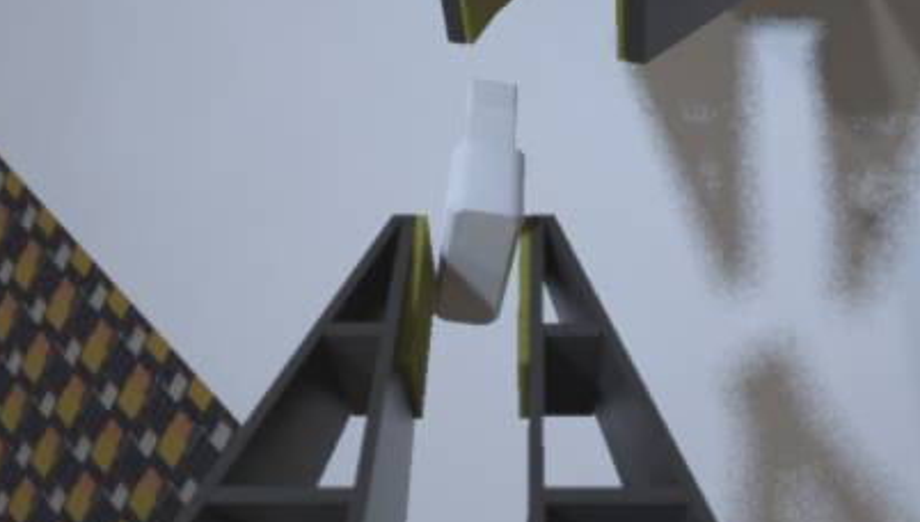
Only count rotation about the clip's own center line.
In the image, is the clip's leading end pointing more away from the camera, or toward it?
away

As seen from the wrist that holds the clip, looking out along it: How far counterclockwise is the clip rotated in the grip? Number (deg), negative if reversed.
-11
